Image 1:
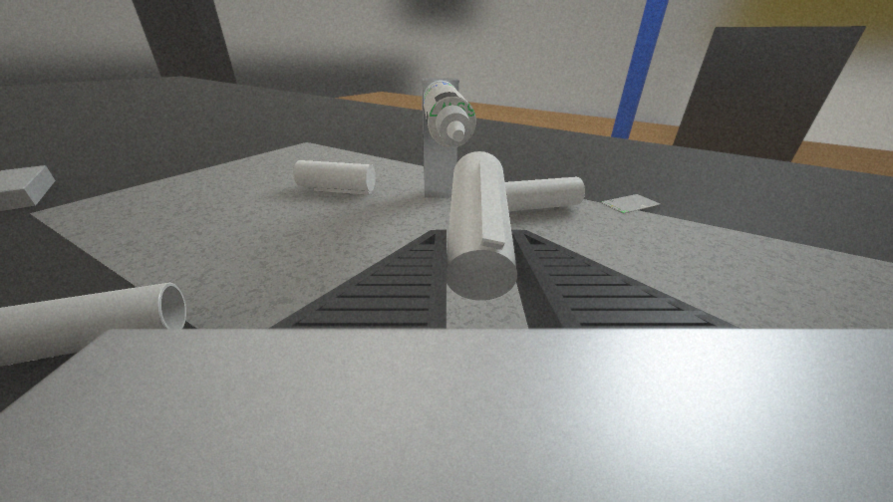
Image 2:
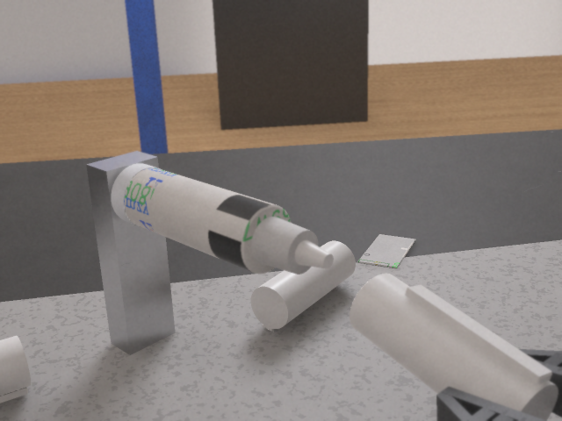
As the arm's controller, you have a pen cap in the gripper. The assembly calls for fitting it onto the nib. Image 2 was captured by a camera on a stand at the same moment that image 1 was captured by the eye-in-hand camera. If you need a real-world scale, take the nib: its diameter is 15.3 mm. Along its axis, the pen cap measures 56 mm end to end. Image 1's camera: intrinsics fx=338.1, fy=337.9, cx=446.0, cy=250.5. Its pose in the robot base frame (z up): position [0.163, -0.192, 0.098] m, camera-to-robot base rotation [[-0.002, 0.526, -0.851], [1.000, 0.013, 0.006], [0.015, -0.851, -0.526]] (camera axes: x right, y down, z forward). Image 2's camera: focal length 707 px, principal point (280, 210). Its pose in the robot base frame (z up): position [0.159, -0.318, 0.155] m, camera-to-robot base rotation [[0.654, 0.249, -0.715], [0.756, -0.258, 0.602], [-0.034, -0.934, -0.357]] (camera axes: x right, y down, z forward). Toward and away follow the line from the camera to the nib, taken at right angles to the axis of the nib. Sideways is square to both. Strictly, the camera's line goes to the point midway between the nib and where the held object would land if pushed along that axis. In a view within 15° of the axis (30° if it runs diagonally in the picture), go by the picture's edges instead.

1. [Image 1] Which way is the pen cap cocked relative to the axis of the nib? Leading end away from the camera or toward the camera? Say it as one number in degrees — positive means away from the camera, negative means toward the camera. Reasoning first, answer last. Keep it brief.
Leading end at (478, 174)
50 mm back along its center line: (480, 262)
If it were straight, that would be at (509, 237)
The difference has a component of 12.6 px away from the camera
At about 3.05 px/mm, that's 12.6 / 3.05 = 4.1 mm
Its rear end leans asin(4.1 / 50) = 5° that way, so its leading end points toward the camera
=> -5
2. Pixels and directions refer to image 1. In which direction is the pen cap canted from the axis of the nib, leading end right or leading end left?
Right
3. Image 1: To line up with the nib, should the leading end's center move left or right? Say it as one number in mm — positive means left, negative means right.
0.1
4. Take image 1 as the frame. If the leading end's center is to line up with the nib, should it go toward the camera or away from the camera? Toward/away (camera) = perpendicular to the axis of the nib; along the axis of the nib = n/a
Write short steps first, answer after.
Image 1: leading end at (478, 174), nib at (458, 135)
Image 2: leading end at (373, 301), nib at (328, 261)
Let g be the gap along the axis, d the offset away from image 1's camera, and s the offset to the right in image 1
s ≈ 0.1 mm
In image 1 it looks 16.3 mm out along the axis: 0.25 g + 0.97 d = 16.3
In image 2 it looks 16.3 mm out along the axis: 0.81 g + 0.51 d + 0.29 s = 16.3
Solving: g = 11.3 mm, d = 13.9 mm
=> Toward
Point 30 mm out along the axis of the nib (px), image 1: (469, 157)
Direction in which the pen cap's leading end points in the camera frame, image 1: [0.06, -0.66, 0.75]
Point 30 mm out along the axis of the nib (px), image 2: (414, 292)
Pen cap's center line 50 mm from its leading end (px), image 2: (514, 404)
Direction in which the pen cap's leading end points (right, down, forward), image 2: [-0.61, -0.42, 0.67]
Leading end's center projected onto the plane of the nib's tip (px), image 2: (343, 290)
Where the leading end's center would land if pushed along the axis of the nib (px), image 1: (473, 165)
